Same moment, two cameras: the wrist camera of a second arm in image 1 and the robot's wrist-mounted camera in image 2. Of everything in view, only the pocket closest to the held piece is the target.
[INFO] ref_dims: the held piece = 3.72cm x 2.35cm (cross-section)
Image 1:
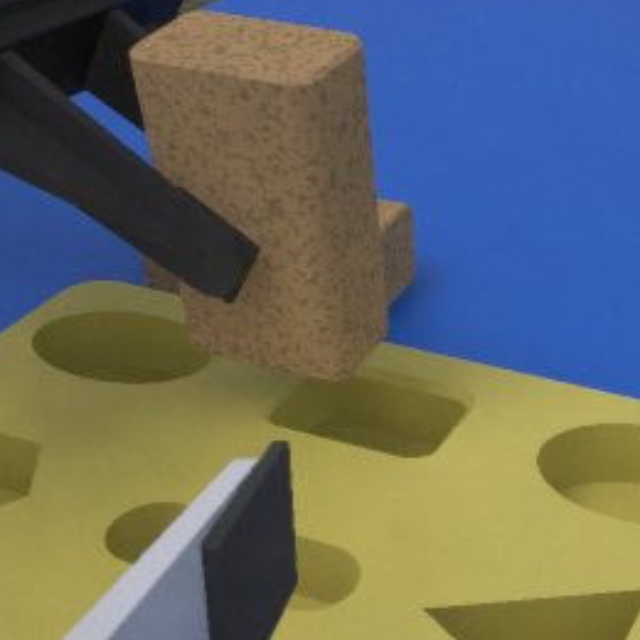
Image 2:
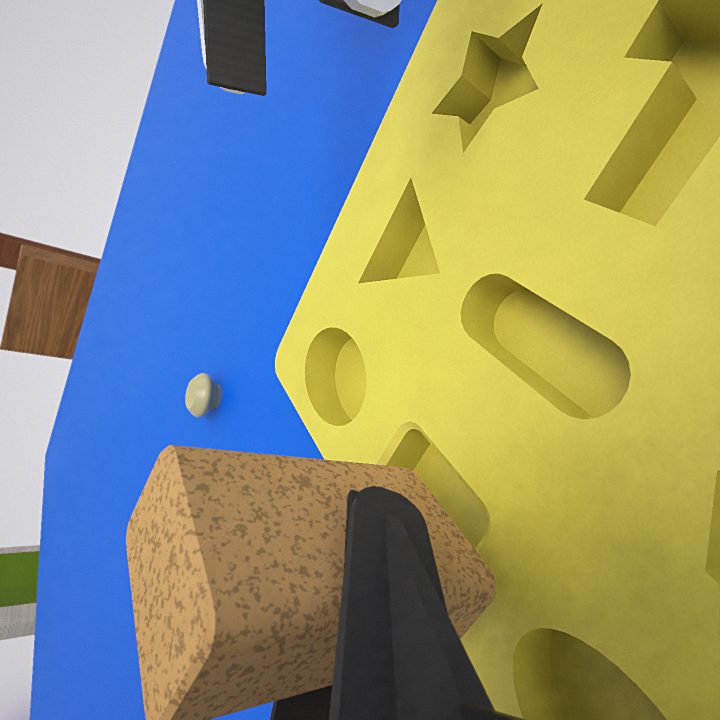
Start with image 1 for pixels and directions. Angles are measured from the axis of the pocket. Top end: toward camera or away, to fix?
away

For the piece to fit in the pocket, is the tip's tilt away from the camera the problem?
Yes

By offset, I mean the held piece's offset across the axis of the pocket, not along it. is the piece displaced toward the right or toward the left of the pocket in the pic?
toward the left

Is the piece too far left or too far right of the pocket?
left

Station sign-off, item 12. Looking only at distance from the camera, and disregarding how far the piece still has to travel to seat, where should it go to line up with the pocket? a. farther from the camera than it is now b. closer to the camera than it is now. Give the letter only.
b
